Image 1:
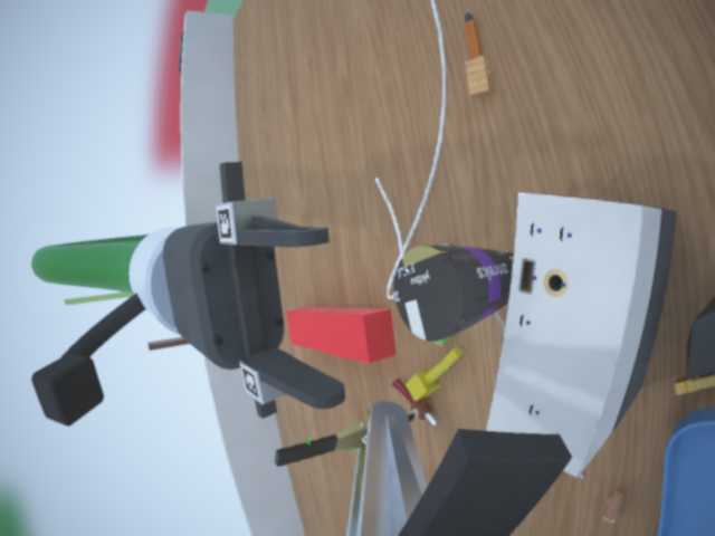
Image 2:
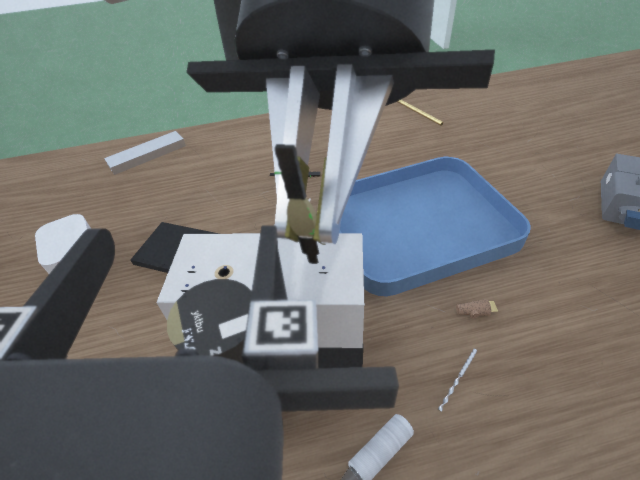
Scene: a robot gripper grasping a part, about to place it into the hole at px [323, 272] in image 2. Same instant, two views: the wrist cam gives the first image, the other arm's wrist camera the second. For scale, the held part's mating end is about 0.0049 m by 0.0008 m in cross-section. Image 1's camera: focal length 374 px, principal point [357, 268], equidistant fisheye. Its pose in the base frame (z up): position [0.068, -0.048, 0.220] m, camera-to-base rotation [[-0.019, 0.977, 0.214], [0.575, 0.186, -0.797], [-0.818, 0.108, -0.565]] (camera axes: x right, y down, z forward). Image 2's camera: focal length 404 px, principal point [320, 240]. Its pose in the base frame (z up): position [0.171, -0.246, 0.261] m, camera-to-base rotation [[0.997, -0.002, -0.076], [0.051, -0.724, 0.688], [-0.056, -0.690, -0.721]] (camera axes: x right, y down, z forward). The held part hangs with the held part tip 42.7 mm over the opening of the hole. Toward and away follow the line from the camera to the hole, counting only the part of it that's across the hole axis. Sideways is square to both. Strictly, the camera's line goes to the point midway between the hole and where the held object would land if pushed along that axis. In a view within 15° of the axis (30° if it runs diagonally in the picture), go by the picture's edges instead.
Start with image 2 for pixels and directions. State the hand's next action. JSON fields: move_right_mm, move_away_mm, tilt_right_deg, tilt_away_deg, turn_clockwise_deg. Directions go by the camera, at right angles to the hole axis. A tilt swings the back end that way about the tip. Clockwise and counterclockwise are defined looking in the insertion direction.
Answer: {"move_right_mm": 4.5, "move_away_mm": 29.1, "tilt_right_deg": 5, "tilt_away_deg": -1, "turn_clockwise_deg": -12}
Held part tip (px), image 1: [413, 416]
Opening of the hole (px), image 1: [530, 409]
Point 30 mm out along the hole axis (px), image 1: [490, 439]
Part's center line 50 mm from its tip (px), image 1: [301, 452]
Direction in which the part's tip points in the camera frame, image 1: [0.81, -0.02, 0.58]
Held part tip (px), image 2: [313, 263]
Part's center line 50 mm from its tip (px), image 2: [289, 168]
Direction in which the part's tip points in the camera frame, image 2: [0.15, 0.69, 0.71]
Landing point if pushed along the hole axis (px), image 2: [318, 318]
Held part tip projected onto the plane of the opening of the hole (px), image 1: [479, 383]

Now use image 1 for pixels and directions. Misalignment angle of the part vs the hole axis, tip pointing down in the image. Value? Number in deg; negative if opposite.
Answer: 3

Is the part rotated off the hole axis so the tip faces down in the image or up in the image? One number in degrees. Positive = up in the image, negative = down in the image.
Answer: -3

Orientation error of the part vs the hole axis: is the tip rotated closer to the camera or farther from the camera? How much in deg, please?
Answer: Farther, 4 degrees

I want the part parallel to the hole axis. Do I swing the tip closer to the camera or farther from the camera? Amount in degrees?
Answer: Closer, 4 degrees
